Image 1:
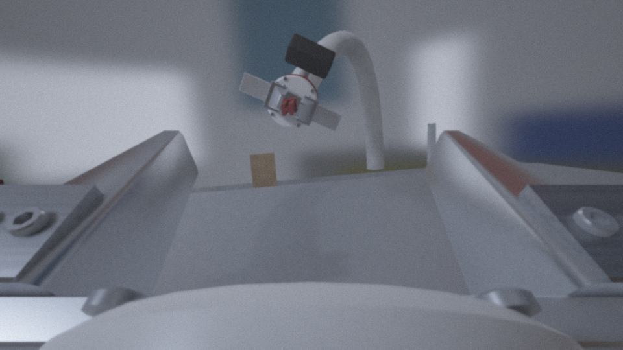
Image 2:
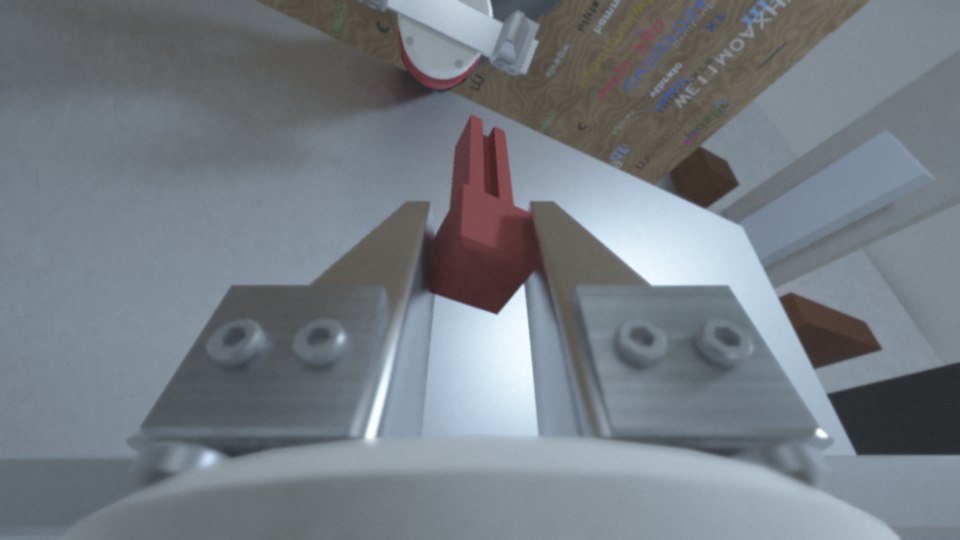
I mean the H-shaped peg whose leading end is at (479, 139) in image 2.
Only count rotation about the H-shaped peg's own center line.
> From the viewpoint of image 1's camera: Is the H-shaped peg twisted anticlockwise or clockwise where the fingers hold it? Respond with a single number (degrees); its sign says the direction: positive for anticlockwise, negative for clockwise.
+27
